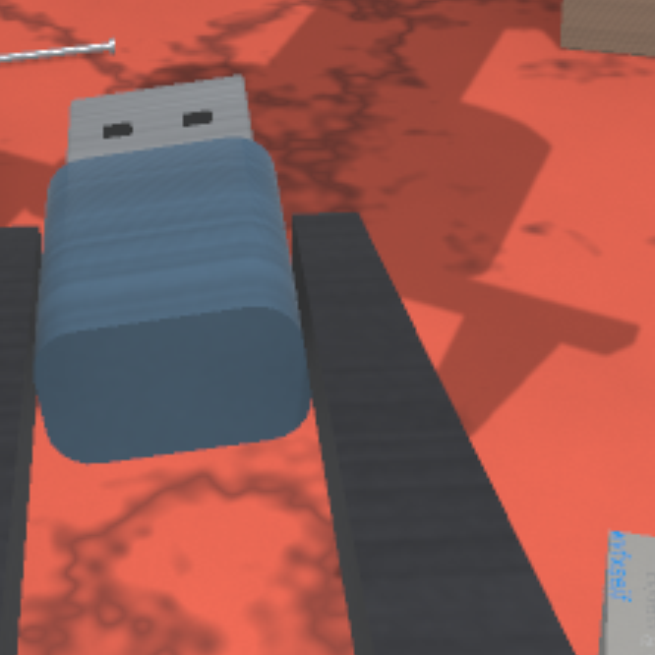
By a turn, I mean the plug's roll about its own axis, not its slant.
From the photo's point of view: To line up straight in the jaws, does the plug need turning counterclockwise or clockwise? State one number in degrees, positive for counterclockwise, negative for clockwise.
-7
